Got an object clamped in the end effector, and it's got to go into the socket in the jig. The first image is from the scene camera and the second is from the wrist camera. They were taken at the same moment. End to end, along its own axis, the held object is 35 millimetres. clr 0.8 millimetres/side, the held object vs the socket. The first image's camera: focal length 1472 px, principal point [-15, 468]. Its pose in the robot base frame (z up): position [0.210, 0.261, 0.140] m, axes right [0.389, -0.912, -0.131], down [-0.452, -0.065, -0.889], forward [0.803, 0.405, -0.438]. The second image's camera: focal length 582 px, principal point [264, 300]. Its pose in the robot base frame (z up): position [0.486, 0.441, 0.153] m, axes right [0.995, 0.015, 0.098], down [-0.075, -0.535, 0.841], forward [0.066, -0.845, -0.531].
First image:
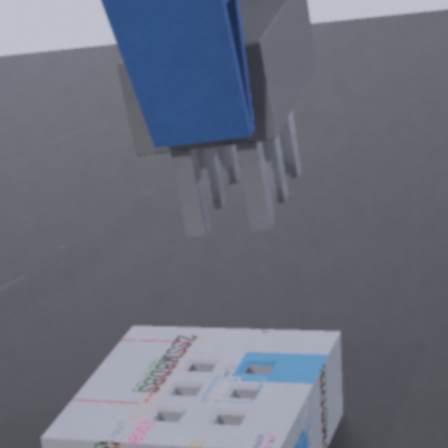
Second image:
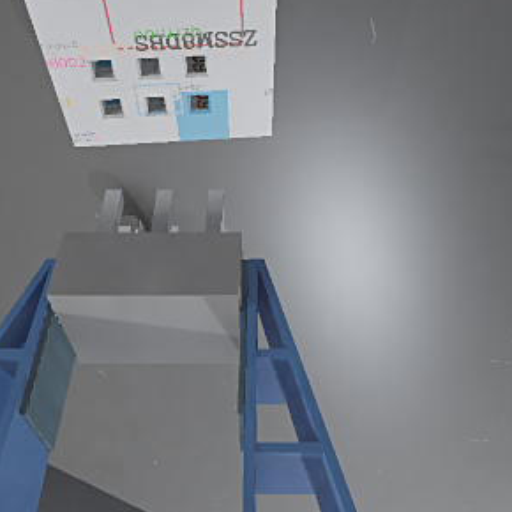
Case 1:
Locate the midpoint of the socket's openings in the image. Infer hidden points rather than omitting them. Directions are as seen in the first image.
[213, 390]
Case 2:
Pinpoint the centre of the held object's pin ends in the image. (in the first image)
[245, 202]
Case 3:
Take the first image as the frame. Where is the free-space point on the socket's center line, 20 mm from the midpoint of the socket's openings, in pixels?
[207, 296]
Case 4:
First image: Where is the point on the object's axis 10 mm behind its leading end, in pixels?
[236, 152]
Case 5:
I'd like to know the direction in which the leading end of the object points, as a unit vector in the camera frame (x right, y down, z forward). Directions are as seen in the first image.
[0.25, 0.84, 0.48]
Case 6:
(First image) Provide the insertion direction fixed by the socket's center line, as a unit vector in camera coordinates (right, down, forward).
[0.13, 0.89, 0.44]
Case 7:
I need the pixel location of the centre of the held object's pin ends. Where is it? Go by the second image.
[169, 214]
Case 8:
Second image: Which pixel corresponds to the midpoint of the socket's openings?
[153, 88]
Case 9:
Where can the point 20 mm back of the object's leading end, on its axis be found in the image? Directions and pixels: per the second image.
[160, 277]
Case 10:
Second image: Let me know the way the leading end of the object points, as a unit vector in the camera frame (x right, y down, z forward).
[0.00, -0.79, 0.61]
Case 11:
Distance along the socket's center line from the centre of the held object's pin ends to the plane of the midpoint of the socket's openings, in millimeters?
38 mm
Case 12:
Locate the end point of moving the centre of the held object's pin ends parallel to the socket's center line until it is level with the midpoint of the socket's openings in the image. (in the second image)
[167, 111]
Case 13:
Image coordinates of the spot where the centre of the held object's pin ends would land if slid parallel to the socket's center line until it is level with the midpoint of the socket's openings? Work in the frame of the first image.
[255, 385]
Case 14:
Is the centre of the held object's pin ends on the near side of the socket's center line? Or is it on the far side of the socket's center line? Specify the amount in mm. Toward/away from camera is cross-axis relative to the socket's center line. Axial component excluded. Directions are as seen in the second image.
7 mm to the far side
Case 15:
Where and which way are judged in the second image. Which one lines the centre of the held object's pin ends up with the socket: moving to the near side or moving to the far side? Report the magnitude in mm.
7 mm to the near side
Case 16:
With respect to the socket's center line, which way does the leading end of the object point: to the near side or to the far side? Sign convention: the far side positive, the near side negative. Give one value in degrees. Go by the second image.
+4
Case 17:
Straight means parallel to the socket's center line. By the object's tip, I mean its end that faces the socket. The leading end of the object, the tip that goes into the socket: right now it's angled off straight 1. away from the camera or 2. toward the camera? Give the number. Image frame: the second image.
1
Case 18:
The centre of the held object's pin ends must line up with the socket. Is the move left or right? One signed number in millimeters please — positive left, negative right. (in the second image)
+4
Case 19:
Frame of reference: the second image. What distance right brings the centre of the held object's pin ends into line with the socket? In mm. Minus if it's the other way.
-4
